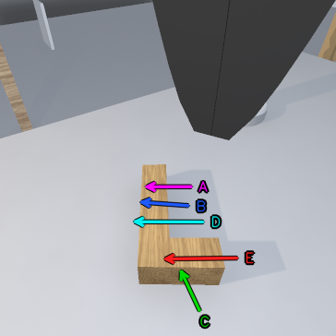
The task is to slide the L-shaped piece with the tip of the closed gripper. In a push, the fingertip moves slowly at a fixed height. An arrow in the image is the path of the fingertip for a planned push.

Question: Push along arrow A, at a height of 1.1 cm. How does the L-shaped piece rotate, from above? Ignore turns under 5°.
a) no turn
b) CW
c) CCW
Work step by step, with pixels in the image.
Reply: The push goes from (190, 186) to (147, 186).
In the image, it goes mostly left.
The center of mass is at (163, 226).
The push's line passes above the center of mass.
Pushing left, above the center of mass, turns it counterclockwise.
Answer: c
